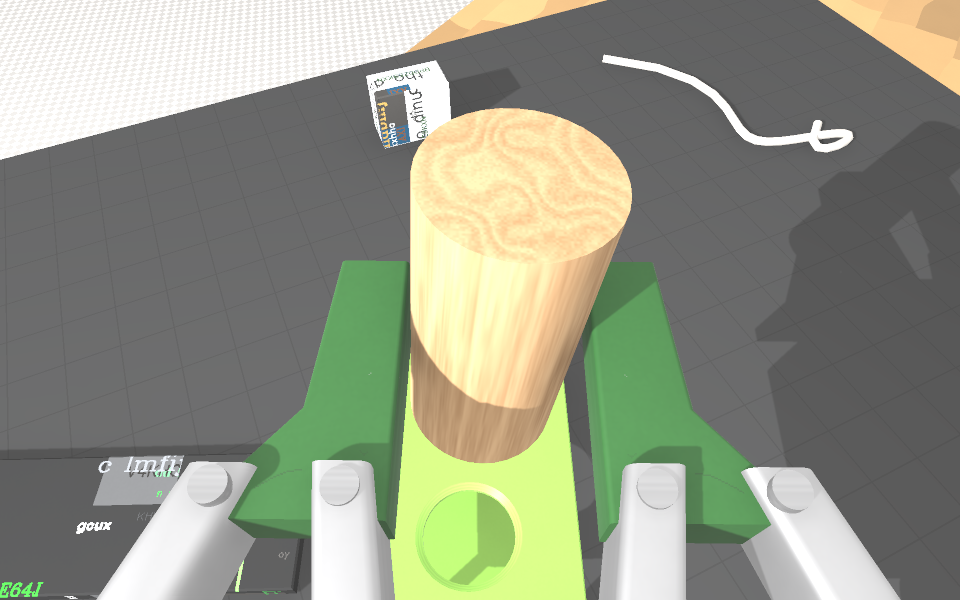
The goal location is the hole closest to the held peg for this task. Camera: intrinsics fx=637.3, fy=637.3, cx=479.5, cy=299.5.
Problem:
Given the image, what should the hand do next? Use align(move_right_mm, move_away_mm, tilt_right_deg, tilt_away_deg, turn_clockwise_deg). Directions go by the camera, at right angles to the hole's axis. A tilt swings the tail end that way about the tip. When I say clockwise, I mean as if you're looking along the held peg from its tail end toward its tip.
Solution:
align(-4.2, 0.1, -6, 0, 0)

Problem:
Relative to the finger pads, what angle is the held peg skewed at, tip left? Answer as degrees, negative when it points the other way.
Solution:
5.7
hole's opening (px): [468, 534]
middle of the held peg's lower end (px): [480, 396]
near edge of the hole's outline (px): [471, 583]
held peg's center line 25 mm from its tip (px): [495, 318]
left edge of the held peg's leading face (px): [410, 397]
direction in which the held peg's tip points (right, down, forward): [-0.09, 0.59, 0.80]
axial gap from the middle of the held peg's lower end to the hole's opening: 8.33 cm
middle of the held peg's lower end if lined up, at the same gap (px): [457, 397]
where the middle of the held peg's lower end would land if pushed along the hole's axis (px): [483, 533]
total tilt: 5.7°
